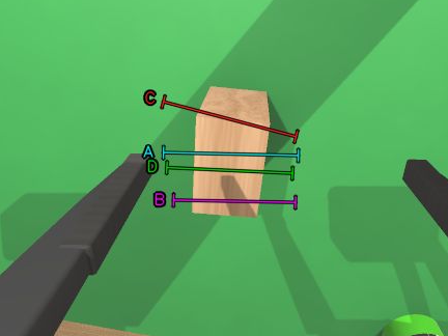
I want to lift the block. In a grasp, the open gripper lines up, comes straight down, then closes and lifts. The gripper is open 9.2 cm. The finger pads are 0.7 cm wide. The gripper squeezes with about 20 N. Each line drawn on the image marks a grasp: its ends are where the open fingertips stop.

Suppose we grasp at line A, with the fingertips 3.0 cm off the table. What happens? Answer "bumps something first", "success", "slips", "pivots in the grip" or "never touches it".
success
